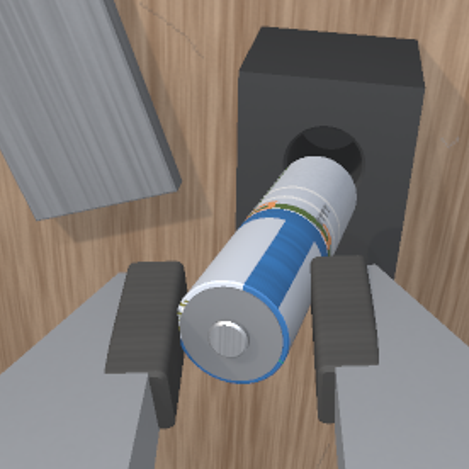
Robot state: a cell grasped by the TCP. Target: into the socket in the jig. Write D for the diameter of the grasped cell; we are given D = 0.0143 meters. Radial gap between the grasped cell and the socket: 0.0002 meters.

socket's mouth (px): (324, 165)
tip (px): (317, 194)
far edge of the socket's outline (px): (319, 199)
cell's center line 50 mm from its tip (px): (230, 335)
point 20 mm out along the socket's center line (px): (317, 213)
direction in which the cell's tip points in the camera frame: [0.23, -0.44, 0.87]
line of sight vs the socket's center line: 24.5°
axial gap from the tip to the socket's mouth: 13.9 mm
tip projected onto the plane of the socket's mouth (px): (322, 162)
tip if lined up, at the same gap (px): (319, 197)
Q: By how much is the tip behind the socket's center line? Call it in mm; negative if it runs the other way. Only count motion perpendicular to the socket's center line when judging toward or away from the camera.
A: -0.6
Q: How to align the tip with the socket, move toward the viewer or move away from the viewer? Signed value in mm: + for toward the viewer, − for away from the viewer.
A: -0.6
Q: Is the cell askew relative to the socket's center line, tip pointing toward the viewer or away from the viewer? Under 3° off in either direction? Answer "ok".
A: away
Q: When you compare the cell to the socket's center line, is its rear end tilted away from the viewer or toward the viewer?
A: toward
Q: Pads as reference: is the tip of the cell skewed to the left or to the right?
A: right
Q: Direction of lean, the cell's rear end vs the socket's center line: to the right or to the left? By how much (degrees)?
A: left, 8.8°
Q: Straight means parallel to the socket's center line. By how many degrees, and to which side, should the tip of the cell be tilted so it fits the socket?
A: 8.8° to the left
